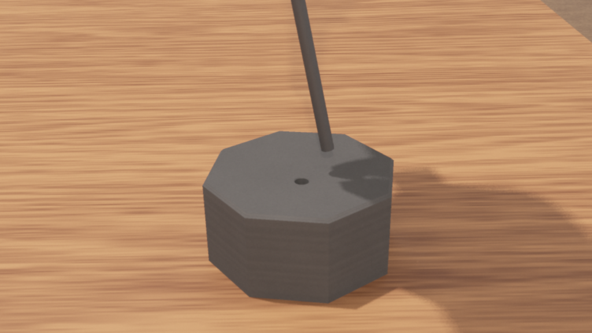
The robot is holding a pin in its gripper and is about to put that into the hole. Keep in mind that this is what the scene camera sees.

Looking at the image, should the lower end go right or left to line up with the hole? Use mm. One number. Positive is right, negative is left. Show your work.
Lower end at [327, 149], hole at [301, 180]
Gap along the axis ≈ 8.2 mm
Pushed straight in, it lands at [327, 172]
Its miss has a component of 25.9 px right
Scale that way ≈ 3.27 px/mm
Offset = 25.9 / 3.27 = 7.9 mm
Answer: -7.9

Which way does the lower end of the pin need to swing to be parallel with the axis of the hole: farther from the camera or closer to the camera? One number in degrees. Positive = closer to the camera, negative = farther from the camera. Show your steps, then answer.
If it were straight, the pin would be seen about 64° from end-on
It's seen about 66° from end-on
Its tail end leans 66 - 64 = 2° farther from the camera, so its lower end points closer to the camera
Answer: -2

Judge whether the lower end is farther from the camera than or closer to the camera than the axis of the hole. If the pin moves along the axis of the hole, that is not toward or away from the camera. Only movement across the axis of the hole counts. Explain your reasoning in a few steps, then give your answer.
Lower end at [327, 149], hole at [301, 180]
Gap along the axis ≈ 8.2 mm
Pushed straight in, it lands at [327, 172]
Its miss has a component of 8.1 px farther from the camera
Scale that way ≈ 1.56 px/mm
Offset = 8.1 / 1.56 = 5.2 mm
Answer: Farther

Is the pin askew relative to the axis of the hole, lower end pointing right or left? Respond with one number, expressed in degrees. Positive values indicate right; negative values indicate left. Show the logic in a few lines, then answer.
Lower end at [327, 149]
30 mm back along its center line: [308, 55]
If it were straight, that would be at [328, 54]
The difference has a component of 19.4 px left
At about 3.51 px/mm, that's 19.4 / 3.51 = 5.5 mm
Its tail end leans asin(5.5 / 30) = 11° that way, so its lower end points right
Answer: 11

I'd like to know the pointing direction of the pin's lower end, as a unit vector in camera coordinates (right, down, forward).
[0.20, 0.89, 0.42]

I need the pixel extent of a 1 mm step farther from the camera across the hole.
1.6
